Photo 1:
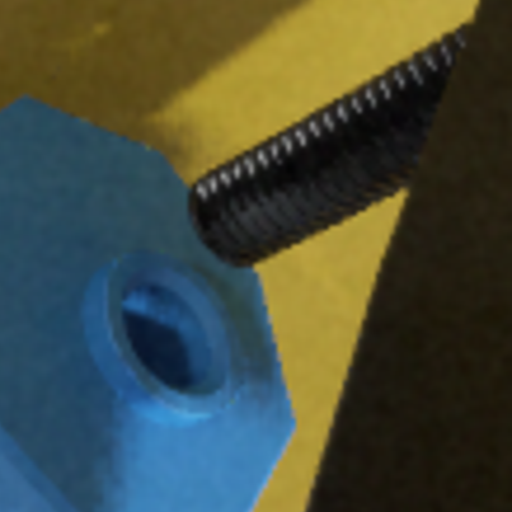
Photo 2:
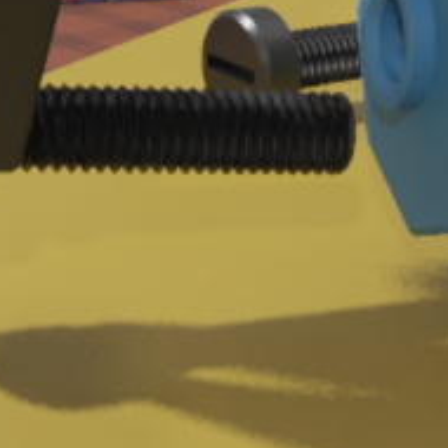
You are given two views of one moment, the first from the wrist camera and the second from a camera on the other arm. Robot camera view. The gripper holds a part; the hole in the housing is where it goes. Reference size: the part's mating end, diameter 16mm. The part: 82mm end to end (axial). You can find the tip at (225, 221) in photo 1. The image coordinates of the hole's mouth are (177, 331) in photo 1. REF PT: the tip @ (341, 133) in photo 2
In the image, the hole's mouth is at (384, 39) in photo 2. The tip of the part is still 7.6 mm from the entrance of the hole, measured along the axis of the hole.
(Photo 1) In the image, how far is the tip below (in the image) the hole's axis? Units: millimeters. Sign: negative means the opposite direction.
-10.9

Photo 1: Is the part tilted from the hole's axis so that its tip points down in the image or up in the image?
Up

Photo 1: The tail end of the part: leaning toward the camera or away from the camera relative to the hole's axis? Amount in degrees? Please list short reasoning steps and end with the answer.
If it were straight, the part would be seen about 54° from end-on
It's seen about 50° from end-on
Its tail end leans 54 - 50 = 4° toward the camera, so its tip points away from the camera
Final answer: Toward, 4°

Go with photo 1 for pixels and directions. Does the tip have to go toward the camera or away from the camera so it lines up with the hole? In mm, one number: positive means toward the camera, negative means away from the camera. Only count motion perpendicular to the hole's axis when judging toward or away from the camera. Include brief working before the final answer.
Photo 1: tip at (225, 221), hole at (177, 331)
Photo 2: tip at (341, 133), hole at (384, 39)
Let g be the gap along the axis, d the offset away from photo 1's camera, and s the offset downward in photo 1
s ≈ -10.9 mm
In photo 1 it looks 14.6 mm out along the axis: 0.76 g + 0.65 d + 0.03 s = 14.6
In photo 2 it looks 17.2 mm across the axis (down is positive): 0.62 d - 0.79 s = 17.2
Solving: g = 7.8 mm, d = 13.9 mm
Final answer: 13.9
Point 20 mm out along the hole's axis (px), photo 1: (277, 280)
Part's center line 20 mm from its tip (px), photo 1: (320, 171)
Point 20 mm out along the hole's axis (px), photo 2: (280, 42)
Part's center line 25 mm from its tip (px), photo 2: (213, 131)
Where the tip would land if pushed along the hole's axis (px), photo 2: (379, 131)
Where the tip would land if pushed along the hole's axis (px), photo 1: (191, 240)

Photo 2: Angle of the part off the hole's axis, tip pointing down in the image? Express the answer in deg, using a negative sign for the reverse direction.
4

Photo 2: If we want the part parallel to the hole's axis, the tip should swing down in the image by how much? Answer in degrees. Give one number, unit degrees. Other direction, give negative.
-4
